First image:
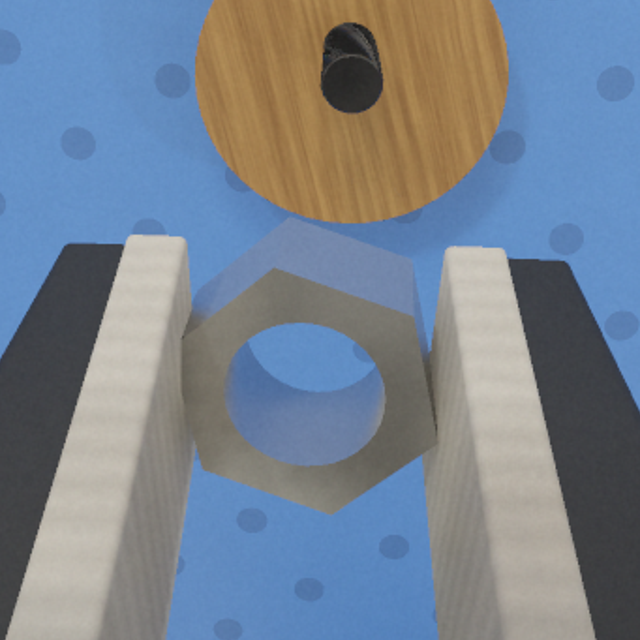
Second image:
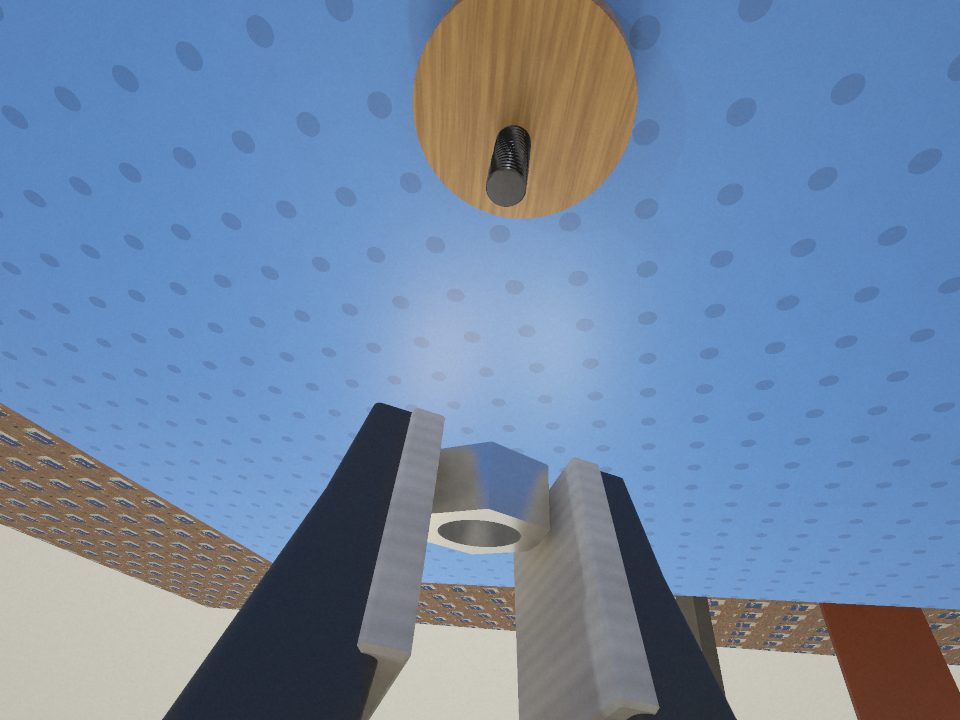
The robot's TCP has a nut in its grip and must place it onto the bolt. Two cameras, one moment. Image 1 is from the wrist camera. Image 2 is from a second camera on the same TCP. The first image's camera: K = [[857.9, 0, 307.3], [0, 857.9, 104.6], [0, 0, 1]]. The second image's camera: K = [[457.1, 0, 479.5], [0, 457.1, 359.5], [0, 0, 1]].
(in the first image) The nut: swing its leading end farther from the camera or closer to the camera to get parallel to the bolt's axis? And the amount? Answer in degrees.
Closer, 2°

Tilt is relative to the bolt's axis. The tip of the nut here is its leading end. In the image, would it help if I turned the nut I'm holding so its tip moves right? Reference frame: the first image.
No

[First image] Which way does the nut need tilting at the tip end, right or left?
Left

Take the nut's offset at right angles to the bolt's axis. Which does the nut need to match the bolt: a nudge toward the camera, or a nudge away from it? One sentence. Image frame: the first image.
It needs a nudge away from the camera.

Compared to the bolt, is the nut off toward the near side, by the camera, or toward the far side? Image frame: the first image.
Toward the near side, 1.8 mm.
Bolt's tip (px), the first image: x=352, y=84
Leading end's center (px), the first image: x=315, y=329
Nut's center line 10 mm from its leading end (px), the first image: x=304, y=394
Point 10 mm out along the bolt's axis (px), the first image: x=352, y=100
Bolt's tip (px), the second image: x=505, y=189
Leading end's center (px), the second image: x=483, y=471
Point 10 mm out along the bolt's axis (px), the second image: x=502, y=207
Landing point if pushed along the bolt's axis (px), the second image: x=517, y=199
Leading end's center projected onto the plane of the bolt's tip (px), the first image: x=328, y=75
